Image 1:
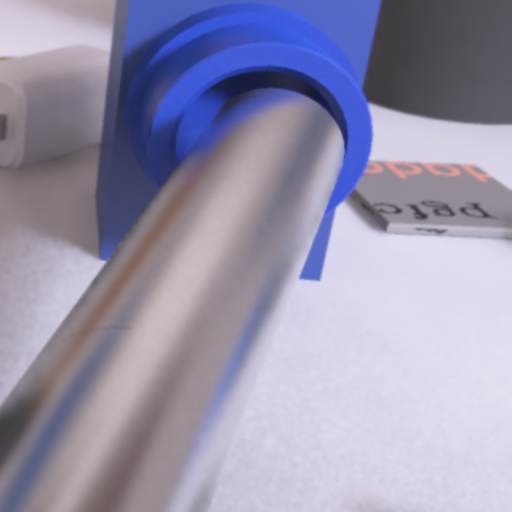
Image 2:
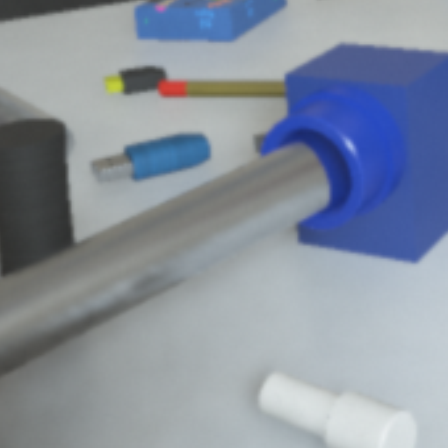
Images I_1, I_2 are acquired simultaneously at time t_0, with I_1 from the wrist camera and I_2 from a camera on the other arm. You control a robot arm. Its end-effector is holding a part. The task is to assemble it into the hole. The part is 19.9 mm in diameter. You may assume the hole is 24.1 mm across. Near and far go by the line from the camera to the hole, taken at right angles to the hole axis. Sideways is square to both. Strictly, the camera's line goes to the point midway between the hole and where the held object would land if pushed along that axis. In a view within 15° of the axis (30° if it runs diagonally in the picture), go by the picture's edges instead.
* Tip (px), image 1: (271, 148)
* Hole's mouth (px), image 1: (256, 145)
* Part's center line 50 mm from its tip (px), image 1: (180, 313)
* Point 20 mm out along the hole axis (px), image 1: (284, 194)
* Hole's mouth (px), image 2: (309, 173)
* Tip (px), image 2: (306, 176)
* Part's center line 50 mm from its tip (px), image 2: (143, 256)
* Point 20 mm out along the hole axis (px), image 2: (269, 202)
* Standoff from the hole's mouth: 3.8 mm
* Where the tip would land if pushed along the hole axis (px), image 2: (314, 170)
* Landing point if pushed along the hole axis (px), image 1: (266, 140)

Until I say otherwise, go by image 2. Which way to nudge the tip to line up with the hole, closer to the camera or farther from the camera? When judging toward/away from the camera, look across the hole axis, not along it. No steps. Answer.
Farther

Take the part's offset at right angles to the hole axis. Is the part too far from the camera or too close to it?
Too close to the camera, by 1.7 mm.

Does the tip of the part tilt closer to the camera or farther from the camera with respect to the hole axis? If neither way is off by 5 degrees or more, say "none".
Closer

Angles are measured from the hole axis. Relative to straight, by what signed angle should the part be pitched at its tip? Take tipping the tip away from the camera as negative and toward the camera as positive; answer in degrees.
-20°
